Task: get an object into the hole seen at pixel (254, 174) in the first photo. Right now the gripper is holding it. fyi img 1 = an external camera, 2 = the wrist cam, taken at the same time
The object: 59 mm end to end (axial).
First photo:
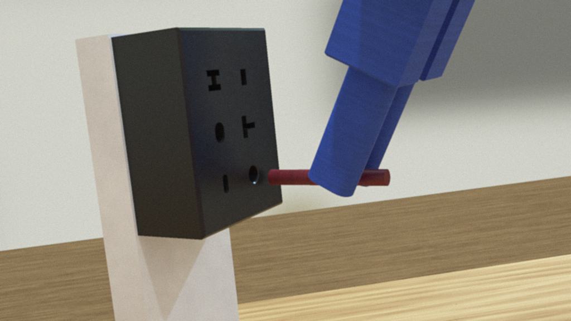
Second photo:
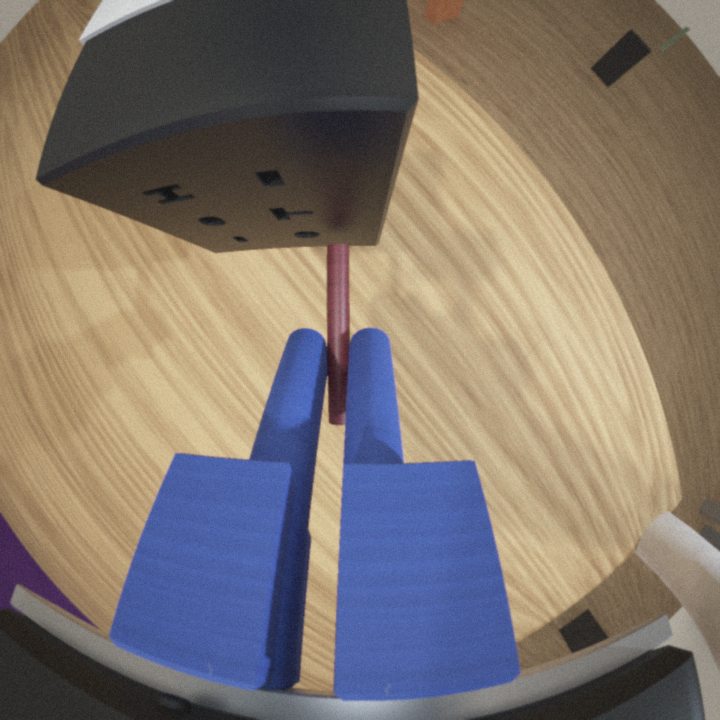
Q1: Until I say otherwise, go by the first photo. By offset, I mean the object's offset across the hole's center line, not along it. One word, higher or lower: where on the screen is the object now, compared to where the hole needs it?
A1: lower
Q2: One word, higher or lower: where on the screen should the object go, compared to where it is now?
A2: higher
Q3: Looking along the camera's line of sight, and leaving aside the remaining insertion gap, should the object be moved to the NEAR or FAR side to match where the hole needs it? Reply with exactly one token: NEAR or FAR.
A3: NEAR
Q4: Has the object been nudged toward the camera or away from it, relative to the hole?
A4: Away from it
